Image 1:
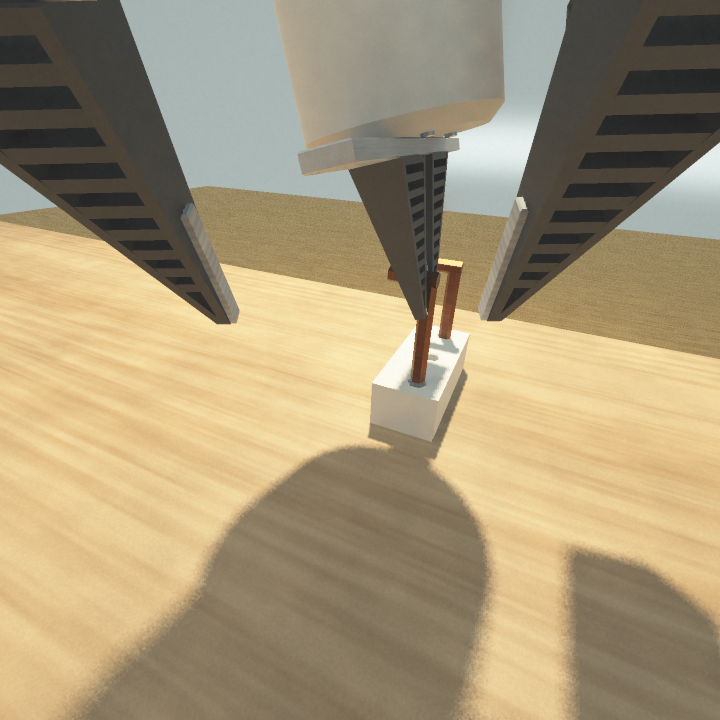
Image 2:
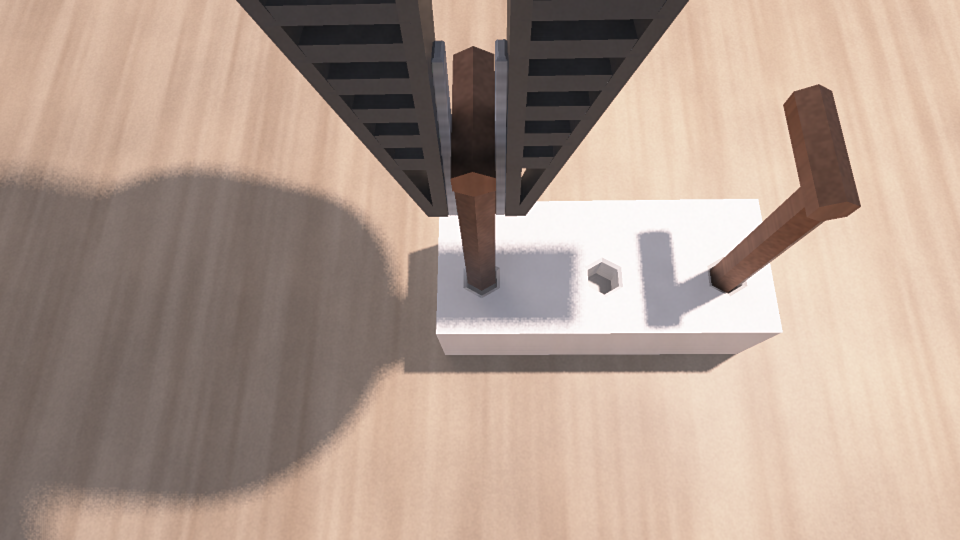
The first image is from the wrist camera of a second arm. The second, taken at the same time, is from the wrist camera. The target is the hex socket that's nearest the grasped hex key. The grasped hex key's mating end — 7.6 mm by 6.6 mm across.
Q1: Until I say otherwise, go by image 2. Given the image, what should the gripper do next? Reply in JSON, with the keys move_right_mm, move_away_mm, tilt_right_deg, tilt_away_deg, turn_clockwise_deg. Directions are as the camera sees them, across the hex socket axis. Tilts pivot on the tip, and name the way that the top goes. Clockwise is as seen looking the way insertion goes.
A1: {"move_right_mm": -0.1, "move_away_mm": 0.0, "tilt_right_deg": 0, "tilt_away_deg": 0, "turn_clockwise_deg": 0}
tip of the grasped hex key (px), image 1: (417, 380)
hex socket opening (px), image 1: (417, 382)
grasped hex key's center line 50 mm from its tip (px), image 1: (429, 285)
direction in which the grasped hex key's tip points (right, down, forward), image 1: [-0.03, 0.86, 0.51]
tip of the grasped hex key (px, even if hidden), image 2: (481, 276)
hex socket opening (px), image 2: (481, 278)
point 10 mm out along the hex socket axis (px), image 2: (480, 263)
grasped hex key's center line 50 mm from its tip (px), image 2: (474, 170)
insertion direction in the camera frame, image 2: [0.03, 0.33, 0.94]
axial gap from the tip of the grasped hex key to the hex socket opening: 1 mm
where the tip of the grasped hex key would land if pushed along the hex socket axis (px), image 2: (481, 278)
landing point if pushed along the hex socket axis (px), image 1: (417, 382)
